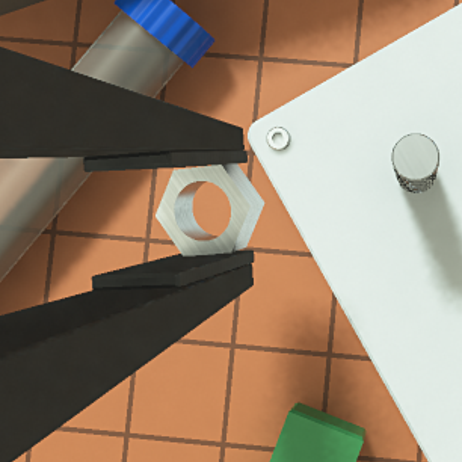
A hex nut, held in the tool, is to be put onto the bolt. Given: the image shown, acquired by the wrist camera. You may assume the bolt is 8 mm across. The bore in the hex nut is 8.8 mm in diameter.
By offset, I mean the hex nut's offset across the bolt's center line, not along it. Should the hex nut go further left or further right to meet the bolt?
right

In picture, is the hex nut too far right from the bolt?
No

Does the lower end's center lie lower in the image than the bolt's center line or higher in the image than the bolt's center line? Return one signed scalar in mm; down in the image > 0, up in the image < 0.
8.5

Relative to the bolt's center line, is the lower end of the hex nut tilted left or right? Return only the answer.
right

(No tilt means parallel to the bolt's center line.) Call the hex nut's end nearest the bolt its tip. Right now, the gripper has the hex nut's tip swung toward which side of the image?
Right

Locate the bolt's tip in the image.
[415, 156]

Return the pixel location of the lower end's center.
[219, 207]

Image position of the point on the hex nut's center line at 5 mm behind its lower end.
[207, 210]

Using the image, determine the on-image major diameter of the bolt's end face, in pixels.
48 px

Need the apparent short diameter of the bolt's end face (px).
47 px

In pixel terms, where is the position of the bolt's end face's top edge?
[415, 133]

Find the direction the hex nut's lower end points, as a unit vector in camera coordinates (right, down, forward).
[0.20, -0.05, 0.98]

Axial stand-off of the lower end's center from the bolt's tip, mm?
Hard to tell when looking along the axis: roughly 0 to 13 mm. A side view would settle it.

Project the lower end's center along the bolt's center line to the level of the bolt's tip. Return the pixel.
[230, 209]

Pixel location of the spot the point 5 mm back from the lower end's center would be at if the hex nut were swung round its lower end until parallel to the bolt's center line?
[212, 205]

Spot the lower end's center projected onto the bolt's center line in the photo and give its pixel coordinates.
[415, 151]
